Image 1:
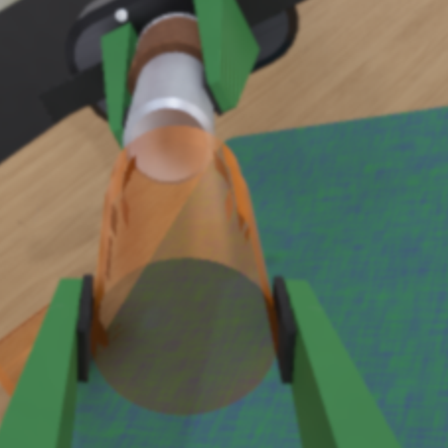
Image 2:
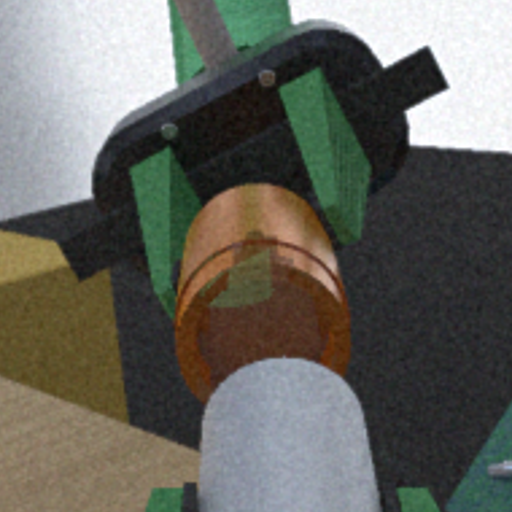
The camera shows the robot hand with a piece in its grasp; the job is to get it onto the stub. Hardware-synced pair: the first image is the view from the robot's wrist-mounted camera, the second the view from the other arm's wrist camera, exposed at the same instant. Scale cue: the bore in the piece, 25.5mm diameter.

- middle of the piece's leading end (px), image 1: [175, 185]
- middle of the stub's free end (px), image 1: [168, 144]
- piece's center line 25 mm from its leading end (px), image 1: [178, 237]
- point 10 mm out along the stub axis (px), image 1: [167, 156]
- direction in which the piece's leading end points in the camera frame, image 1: [-0.01, -0.35, 0.94]
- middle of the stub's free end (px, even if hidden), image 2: [282, 424]
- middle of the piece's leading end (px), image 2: [263, 346]
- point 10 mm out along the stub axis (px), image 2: [280, 393]
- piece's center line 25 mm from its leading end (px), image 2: [260, 303]
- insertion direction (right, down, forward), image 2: [0.00, 0.37, -0.93]
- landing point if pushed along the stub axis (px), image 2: [267, 431]
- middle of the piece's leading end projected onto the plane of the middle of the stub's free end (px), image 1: [178, 144]
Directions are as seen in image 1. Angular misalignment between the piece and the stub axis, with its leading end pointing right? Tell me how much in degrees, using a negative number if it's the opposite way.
-3
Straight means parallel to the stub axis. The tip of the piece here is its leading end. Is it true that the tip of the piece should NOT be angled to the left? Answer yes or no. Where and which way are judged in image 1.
yes
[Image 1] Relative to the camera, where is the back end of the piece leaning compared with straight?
Away from the camera
